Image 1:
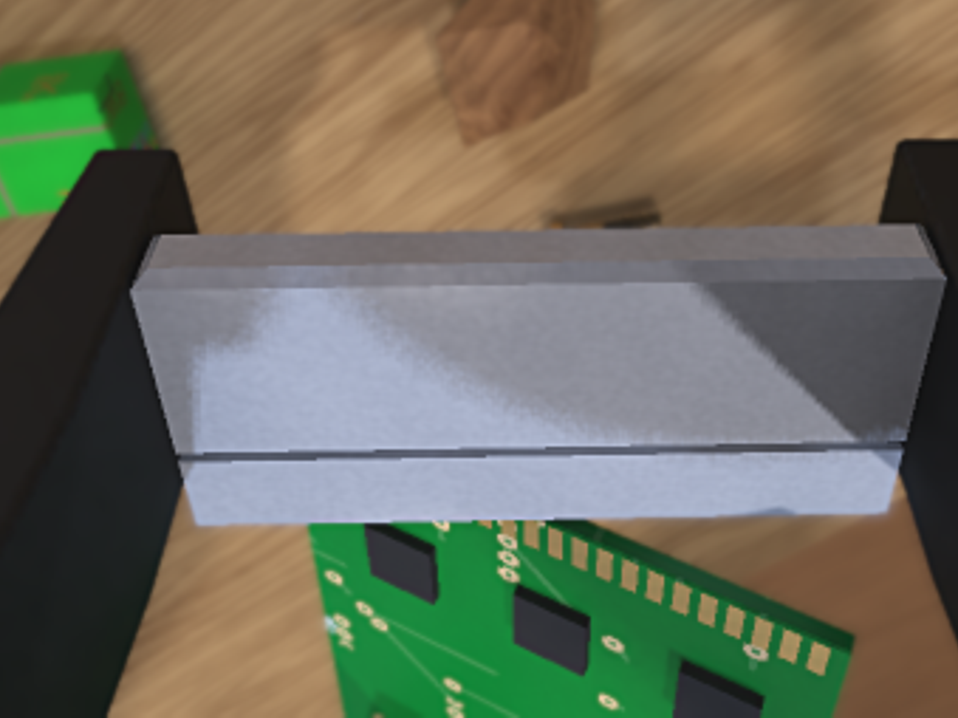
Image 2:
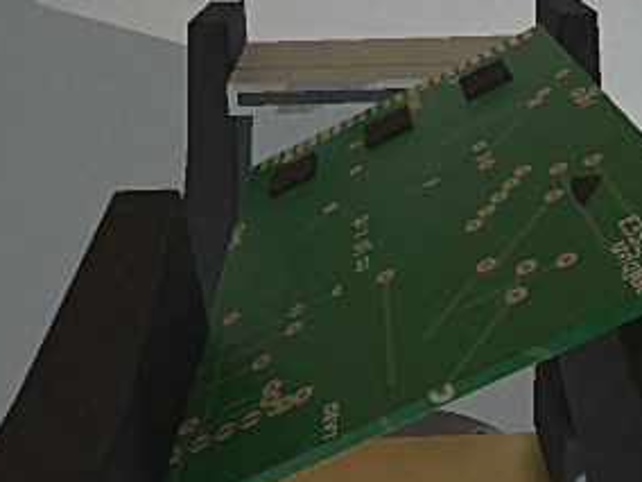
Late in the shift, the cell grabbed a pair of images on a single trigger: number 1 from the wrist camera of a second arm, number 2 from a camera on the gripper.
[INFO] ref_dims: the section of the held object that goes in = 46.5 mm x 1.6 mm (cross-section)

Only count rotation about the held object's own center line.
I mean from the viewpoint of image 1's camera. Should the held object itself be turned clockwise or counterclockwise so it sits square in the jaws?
Counterclockwise
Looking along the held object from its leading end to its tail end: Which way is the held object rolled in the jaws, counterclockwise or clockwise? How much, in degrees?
26° clockwise
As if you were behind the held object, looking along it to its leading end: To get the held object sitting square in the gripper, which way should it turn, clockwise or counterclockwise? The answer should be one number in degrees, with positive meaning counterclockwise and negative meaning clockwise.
-26
